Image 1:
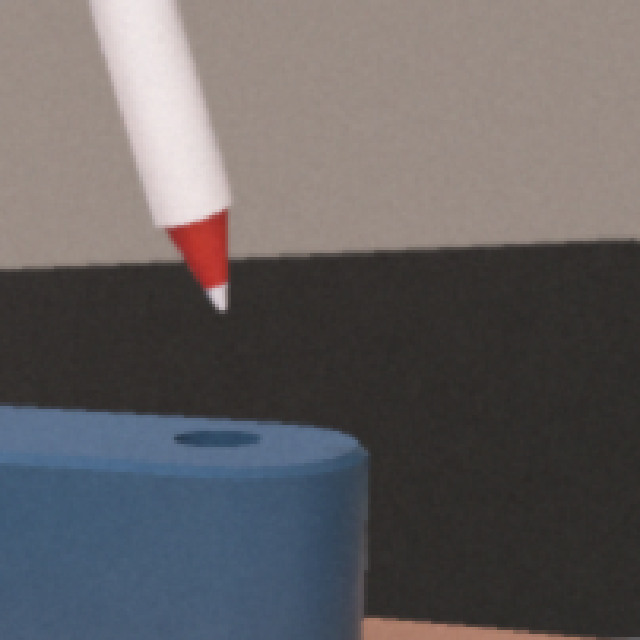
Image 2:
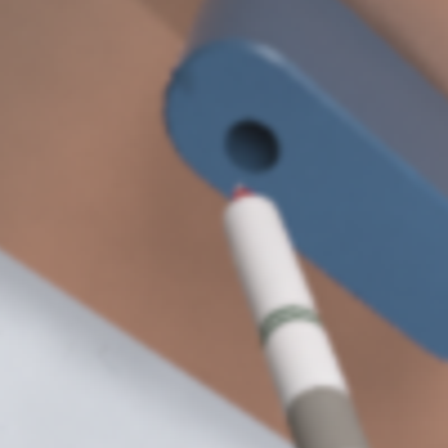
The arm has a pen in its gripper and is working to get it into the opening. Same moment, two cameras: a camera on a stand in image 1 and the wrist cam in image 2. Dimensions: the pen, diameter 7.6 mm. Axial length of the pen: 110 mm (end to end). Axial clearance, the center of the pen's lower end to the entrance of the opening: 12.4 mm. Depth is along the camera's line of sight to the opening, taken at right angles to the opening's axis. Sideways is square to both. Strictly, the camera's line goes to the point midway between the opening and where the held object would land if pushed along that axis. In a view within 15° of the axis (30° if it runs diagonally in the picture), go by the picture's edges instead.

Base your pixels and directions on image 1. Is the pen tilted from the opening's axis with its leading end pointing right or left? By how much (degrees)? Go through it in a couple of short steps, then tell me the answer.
Leading end at [222, 309]
20 mm back along its center line: [164, 109]
If it were straight, that would be at [226, 95]
The difference has a component of 61.9 px left
At about 11.01 px/mm, that's 61.9 / 11.01 = 5.6 mm
Its back end leans asin(5.6 / 20) = 16° that way, so its leading end points right
Final answer: right, 16°
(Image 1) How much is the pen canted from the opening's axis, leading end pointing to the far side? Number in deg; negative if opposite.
7
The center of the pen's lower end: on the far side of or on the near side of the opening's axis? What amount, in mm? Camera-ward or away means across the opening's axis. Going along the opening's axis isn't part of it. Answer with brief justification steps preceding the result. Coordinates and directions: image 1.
Image 1: leading end at [222, 309], opening at [217, 438]
Image 2: leading end at [238, 188], opening at [252, 146]
Let g be the gap along the axis, d the offset away from image 1's camera, and s the offset to the right in image 1
s ≈ 0.2 mm
In image 1 it looks 12.2 mm out along the axis: 0.98 g + 0.19 d = 12.2
In image 2 it looks 5.8 mm out along the axis: 0.46 g + 0.89 d = 5.8
Solving: g = 12.4 mm, d = 0.1 mm
Final answer: far side, 0.1 mm
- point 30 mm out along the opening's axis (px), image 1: [223, 121]
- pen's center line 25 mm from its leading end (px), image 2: [272, 281]
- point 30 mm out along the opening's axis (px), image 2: [222, 255]
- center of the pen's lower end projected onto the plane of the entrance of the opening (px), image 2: [250, 146]
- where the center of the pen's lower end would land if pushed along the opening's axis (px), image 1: [220, 438]
